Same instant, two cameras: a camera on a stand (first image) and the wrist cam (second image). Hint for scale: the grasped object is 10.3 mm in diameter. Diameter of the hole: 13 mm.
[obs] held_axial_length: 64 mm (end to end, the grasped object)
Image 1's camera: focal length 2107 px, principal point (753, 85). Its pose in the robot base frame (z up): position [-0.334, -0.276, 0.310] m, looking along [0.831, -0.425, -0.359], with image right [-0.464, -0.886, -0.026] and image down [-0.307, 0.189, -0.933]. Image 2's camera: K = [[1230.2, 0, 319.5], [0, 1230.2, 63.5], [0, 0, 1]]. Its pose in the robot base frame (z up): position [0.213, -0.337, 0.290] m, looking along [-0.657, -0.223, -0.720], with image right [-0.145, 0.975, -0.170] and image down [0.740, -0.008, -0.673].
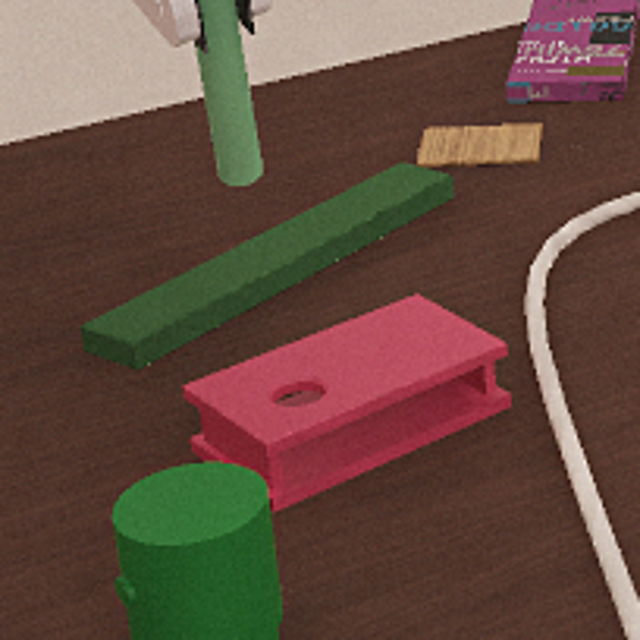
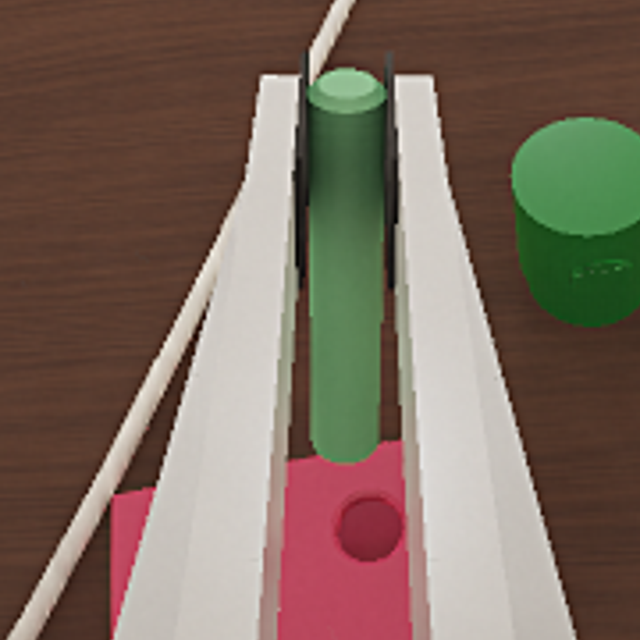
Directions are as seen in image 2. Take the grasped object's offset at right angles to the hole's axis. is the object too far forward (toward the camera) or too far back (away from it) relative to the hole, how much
too far forward, 10.7 mm
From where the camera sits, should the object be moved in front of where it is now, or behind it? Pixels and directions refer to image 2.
behind
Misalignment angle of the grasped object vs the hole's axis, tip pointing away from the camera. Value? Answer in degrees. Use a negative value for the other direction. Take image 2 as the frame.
-15
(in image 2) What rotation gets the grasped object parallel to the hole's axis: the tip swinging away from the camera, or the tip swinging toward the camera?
away
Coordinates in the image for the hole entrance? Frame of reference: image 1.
(298, 391)
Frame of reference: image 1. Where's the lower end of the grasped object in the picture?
(241, 175)
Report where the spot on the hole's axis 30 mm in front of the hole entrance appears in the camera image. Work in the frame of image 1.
(285, 280)
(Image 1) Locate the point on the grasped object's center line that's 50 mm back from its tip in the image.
(212, 11)
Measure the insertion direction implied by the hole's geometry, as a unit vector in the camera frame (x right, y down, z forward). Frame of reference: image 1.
[0.03, 0.93, 0.36]
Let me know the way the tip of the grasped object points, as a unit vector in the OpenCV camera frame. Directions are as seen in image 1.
[-0.03, 0.75, 0.66]
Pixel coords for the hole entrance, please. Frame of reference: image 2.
(368, 526)
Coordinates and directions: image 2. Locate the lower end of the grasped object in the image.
(345, 445)
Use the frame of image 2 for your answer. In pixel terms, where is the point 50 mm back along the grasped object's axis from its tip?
(346, 175)
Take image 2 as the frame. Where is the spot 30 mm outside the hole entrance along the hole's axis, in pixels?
(344, 457)
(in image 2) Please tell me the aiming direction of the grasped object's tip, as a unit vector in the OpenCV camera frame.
[0.01, 0.88, 0.48]
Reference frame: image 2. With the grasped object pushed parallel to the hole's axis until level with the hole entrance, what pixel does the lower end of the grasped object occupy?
(390, 577)
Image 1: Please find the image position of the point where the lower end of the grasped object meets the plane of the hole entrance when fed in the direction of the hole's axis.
(266, 380)
